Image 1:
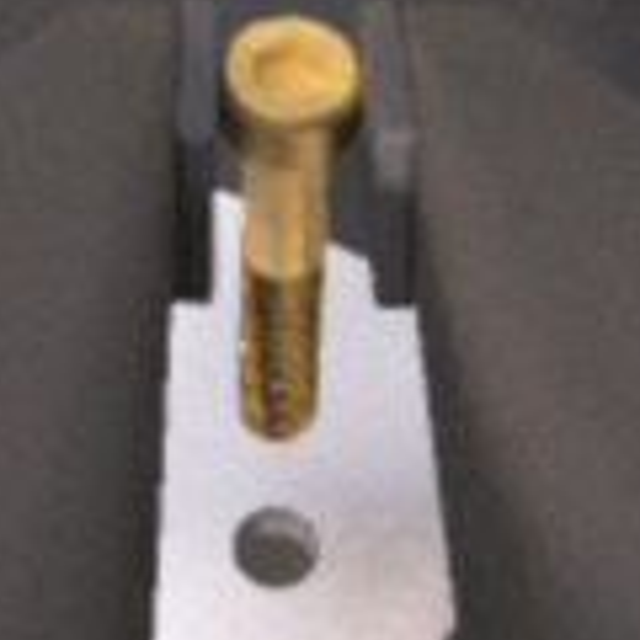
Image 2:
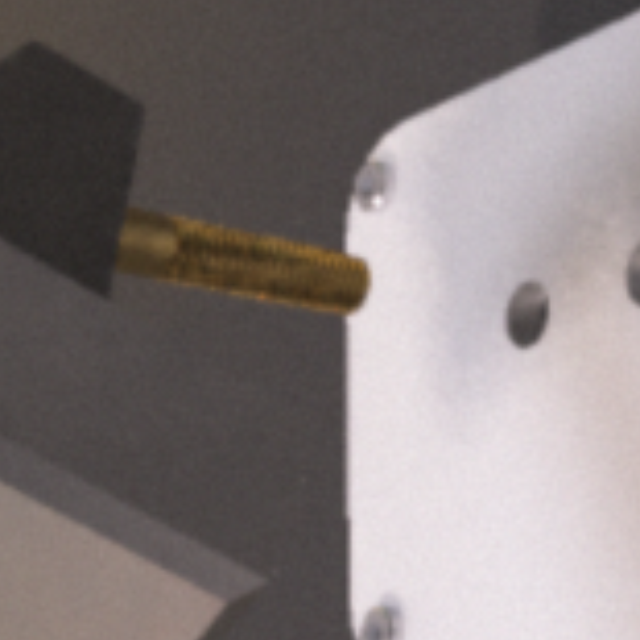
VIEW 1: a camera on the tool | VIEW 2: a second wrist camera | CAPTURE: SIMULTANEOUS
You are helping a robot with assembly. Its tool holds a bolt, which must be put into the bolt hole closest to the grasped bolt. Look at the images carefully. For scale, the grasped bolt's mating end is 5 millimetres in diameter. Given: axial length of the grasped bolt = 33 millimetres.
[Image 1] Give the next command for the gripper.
It's lined up and straight, so guide it straight in.
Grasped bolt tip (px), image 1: (277, 409)
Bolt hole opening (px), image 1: (275, 547)
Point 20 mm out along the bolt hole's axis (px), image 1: (279, 391)
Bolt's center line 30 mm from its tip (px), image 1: (289, 105)
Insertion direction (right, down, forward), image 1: [0.00, 0.69, 0.73]
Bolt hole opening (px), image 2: (527, 314)
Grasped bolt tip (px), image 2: (354, 286)
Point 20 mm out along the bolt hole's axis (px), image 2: (333, 281)
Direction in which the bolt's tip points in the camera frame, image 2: [0.68, 0.20, 0.70]
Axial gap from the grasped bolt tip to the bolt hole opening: 0.0179 m
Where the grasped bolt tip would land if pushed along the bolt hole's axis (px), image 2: (526, 315)
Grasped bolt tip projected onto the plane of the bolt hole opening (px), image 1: (273, 547)
